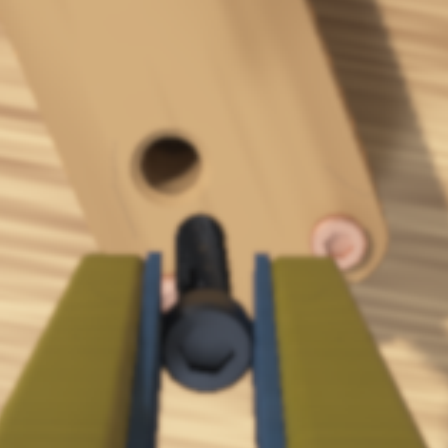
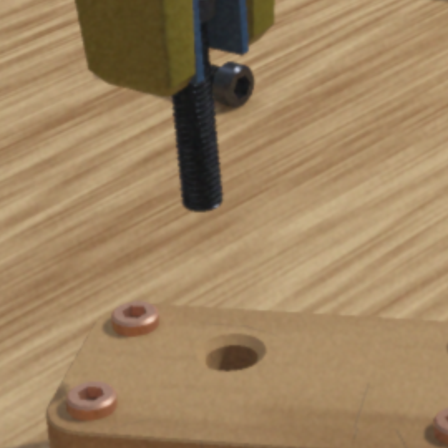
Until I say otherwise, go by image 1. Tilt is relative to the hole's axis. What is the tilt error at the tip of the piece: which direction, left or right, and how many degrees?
Left, 2°
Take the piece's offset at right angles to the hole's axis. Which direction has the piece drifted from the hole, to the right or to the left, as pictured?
It has drifted to the right.
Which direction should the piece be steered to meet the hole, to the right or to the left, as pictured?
It should be steered to the left.
